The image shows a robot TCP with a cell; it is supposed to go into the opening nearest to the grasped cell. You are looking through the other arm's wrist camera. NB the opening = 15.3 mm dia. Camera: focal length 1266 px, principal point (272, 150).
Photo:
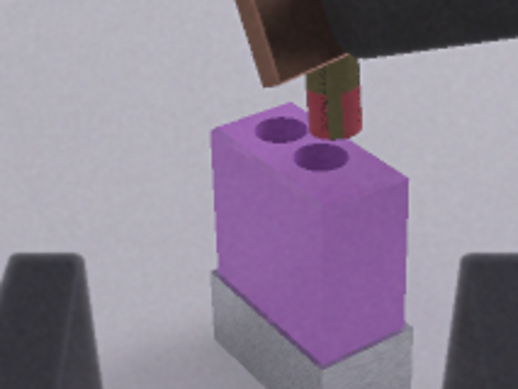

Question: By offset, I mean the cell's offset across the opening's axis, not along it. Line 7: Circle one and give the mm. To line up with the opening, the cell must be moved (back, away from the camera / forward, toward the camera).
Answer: Back, away from the camera, 4 mm

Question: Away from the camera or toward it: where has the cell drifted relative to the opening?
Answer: Toward it

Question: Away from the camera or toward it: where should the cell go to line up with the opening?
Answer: Away from it

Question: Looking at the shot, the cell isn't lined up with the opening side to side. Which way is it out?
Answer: Right
